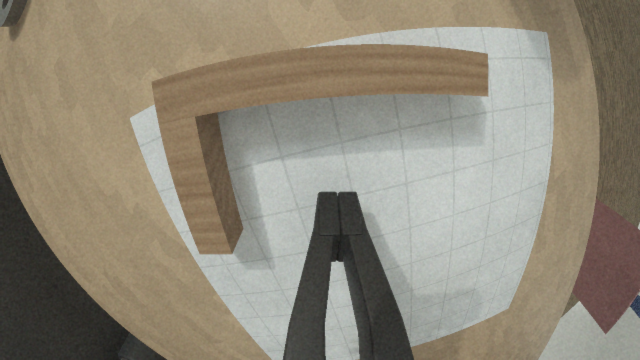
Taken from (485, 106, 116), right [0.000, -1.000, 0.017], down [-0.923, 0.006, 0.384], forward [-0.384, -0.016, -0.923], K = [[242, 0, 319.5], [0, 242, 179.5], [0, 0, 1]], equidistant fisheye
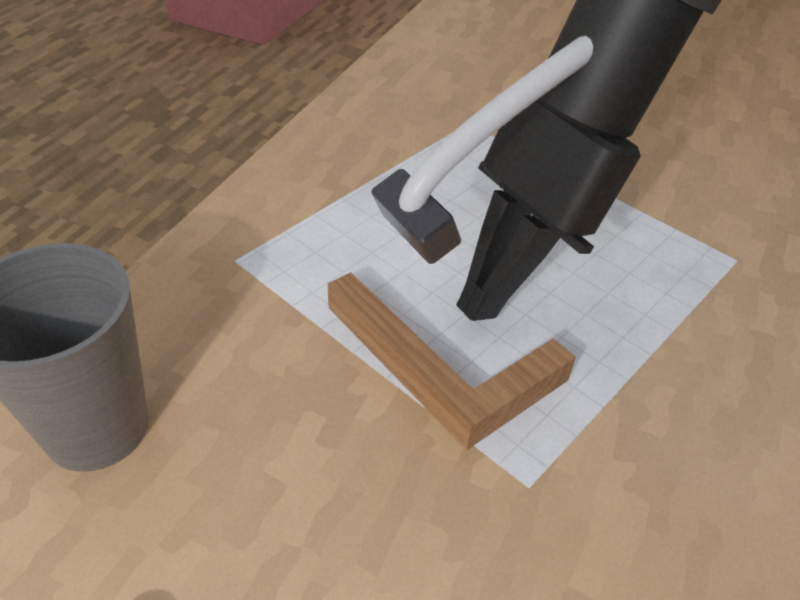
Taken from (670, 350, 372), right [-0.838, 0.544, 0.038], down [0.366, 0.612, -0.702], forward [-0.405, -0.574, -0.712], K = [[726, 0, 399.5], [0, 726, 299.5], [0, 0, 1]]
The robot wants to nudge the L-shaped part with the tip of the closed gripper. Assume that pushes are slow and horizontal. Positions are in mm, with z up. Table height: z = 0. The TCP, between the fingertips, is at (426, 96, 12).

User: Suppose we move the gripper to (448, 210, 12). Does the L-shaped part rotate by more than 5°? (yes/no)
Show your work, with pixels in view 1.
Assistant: The push goes from (336, 208) to (132, 169).
In view 1, it goes mostly left.
The center of mass is at (278, 111).
The push's line passes below the center of mass.
Pushing left, below the center of mass, turns it clockwise.
Answer: yes
